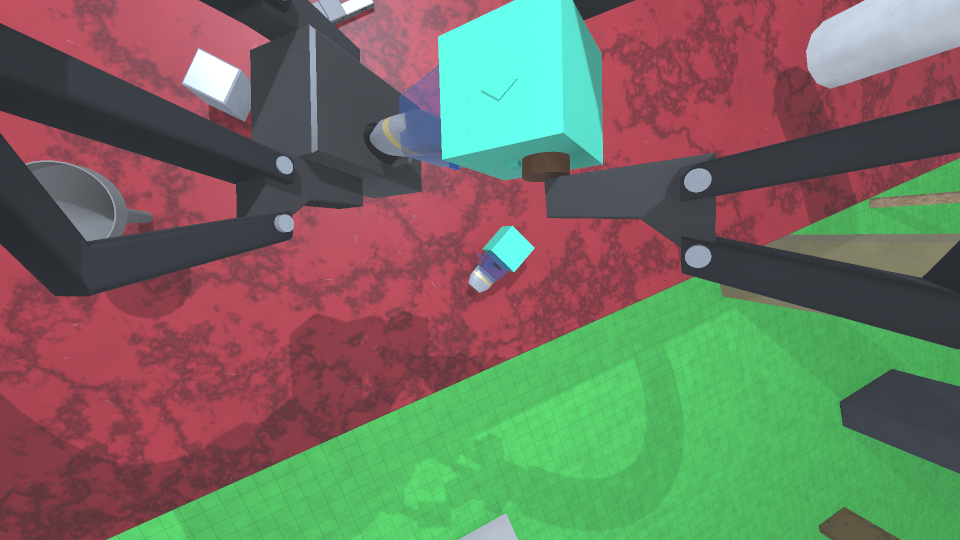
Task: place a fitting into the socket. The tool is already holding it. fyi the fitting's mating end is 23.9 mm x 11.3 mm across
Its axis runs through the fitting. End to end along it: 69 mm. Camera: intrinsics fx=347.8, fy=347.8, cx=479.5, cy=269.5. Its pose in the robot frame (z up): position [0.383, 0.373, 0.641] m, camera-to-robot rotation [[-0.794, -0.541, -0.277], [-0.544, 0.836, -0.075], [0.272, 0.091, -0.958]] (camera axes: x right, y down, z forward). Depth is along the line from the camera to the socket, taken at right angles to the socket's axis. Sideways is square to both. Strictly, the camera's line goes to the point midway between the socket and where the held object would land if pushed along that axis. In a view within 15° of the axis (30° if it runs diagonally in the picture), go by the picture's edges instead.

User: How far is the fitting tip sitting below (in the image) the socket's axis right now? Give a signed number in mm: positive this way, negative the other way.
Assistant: -1.3

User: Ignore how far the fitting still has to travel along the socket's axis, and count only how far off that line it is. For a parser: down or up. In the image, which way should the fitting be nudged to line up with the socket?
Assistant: down

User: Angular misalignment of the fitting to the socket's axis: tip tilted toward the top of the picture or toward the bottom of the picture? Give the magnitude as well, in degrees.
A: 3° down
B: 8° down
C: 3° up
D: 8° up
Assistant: A

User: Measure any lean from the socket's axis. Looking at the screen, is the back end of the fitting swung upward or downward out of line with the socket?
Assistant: upward

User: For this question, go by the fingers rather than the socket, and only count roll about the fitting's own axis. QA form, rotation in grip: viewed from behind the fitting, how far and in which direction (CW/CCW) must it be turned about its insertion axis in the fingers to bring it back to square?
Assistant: 9° CCW

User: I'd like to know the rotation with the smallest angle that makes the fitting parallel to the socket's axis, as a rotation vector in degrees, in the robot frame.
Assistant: [6, -7, 0]

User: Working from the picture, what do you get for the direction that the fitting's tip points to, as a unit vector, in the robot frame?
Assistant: [0.51, 0.41, -0.75]

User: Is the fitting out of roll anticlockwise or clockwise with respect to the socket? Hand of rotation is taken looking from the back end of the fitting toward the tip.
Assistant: Anticlockwise

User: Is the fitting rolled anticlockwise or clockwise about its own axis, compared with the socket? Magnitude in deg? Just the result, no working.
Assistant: 3° anticlockwise

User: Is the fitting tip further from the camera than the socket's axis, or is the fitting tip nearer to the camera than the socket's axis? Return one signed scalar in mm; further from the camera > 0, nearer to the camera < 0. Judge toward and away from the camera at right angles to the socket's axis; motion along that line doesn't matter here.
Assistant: -2.5

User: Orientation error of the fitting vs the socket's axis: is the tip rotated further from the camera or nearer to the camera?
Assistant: Further

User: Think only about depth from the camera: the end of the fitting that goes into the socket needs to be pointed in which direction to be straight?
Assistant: Toward the camera

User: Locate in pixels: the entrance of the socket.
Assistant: [390, 147]

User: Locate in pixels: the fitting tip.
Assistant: [387, 143]

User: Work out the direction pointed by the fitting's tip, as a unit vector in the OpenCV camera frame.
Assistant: [-0.84, 0.00, 0.55]

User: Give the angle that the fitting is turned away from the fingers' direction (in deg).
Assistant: 0

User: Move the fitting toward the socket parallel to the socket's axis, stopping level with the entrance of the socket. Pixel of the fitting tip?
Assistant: [384, 144]

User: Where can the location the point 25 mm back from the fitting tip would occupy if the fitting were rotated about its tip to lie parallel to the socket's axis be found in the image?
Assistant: [450, 130]
